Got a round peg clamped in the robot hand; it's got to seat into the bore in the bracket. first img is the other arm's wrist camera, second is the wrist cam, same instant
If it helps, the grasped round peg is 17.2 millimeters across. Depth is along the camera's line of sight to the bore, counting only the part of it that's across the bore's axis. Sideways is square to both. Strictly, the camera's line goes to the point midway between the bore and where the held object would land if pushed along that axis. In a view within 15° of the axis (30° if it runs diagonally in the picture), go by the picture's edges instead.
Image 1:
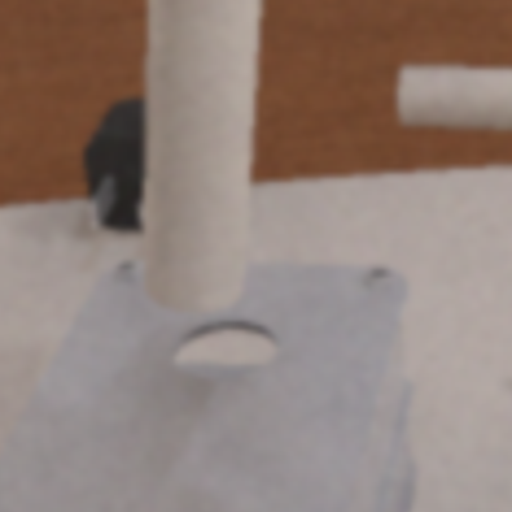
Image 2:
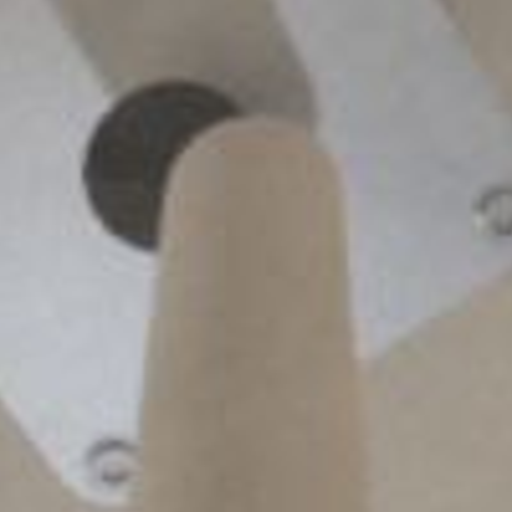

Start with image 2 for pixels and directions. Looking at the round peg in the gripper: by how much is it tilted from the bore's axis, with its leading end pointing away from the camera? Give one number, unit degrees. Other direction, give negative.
-1

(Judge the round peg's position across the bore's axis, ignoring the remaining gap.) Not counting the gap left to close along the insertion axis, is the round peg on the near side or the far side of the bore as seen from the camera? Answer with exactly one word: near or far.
far

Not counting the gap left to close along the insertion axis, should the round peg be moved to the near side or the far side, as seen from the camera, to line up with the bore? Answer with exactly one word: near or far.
near

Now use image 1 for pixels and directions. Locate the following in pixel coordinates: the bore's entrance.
[225, 349]

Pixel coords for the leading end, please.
[193, 285]

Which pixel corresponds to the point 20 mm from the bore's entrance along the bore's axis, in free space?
[212, 250]

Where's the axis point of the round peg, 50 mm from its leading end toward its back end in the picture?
[203, 24]

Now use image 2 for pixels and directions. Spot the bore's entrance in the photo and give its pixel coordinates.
[171, 169]

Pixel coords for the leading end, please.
[253, 201]

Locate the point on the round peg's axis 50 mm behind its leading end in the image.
[248, 437]

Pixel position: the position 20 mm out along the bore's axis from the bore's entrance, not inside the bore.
[192, 227]

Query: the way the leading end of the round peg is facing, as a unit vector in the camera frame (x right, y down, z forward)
[0.15, -0.52, 0.84]

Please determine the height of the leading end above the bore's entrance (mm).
10.3 mm

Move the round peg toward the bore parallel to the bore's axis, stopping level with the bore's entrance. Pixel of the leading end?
[239, 171]

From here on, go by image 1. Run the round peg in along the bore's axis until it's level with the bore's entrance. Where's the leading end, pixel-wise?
[200, 334]

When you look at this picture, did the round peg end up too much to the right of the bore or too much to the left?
left
